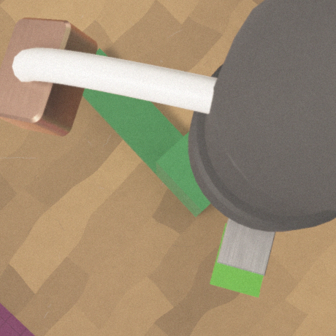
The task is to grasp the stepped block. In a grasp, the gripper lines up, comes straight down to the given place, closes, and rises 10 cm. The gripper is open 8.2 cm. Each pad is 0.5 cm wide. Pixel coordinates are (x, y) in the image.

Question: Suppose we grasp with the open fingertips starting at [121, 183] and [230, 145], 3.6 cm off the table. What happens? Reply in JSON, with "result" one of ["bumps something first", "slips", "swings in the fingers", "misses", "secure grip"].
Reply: {"result": "secure grip"}
